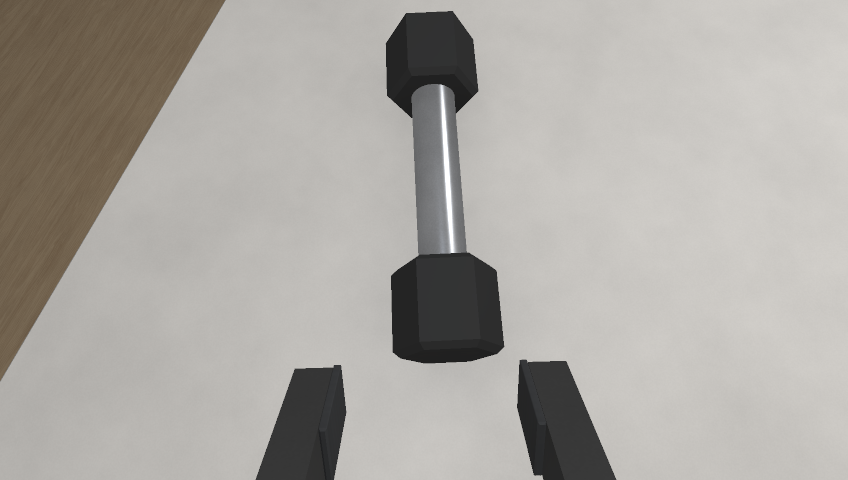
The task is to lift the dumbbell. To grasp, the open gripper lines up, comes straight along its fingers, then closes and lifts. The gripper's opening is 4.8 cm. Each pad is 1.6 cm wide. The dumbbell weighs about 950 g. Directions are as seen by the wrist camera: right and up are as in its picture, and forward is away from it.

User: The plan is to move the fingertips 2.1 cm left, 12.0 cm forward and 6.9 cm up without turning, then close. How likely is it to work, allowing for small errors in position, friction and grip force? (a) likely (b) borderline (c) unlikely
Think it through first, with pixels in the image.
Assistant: Open fingertips: (338, 183) and (433, 180)
Their height above the table: 3.1 cm
Way in: a finger hits the dumbbell at (440, 203).
Answer: c

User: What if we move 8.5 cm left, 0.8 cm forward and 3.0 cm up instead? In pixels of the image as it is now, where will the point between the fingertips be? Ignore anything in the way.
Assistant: (137, 274)

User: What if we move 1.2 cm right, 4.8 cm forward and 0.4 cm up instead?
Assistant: (460, 338)

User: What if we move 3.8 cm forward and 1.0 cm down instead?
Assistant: (429, 385)

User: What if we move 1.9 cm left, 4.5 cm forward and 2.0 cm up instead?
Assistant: (377, 296)
